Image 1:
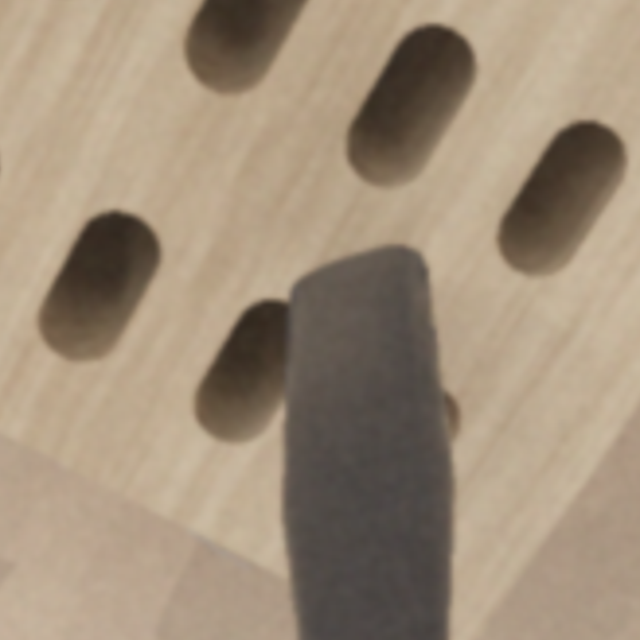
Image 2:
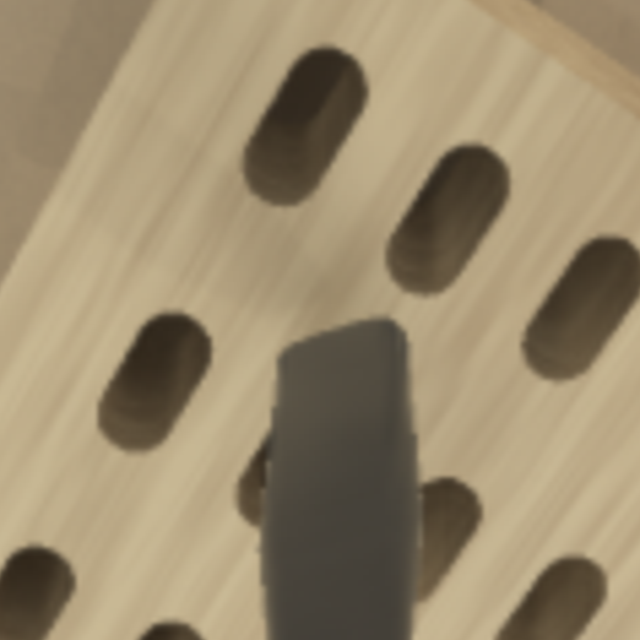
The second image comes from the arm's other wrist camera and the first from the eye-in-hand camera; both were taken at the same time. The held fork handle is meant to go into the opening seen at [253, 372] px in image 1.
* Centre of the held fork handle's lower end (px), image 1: [357, 269]
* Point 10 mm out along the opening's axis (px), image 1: [250, 417]
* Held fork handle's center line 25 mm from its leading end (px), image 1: [363, 382]
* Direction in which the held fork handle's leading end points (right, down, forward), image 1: [-0.08, -0.54, 0.84]
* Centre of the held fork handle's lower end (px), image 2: [342, 341]
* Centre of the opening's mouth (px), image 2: [447, 221]
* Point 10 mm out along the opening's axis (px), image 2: [452, 250]
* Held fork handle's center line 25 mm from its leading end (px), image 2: [341, 436]
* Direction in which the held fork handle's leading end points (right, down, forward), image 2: [-0.01, -0.51, 0.86]
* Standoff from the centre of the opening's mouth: 2.7 mm
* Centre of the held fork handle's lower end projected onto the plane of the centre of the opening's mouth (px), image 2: [342, 332]
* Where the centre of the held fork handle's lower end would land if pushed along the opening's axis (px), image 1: [357, 258]
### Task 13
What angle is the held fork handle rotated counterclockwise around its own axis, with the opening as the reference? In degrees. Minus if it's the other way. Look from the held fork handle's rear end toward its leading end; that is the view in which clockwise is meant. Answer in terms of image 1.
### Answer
-41
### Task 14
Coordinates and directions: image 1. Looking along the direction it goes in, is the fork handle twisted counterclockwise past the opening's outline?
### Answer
No.
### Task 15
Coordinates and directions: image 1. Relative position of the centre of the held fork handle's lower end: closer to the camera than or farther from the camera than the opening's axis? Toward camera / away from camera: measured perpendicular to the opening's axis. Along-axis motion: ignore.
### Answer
Closer
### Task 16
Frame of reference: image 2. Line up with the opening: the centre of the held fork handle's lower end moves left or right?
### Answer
Right
